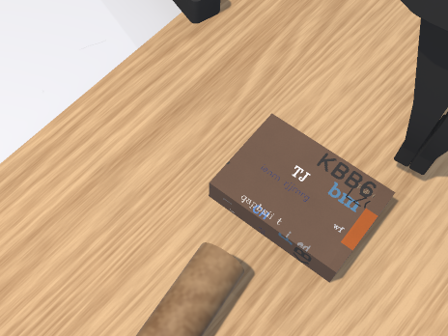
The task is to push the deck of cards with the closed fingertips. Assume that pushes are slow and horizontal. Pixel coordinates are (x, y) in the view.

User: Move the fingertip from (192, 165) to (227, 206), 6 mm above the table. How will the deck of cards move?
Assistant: It slides, and turns counterclockwise by about 20° (seen from above).
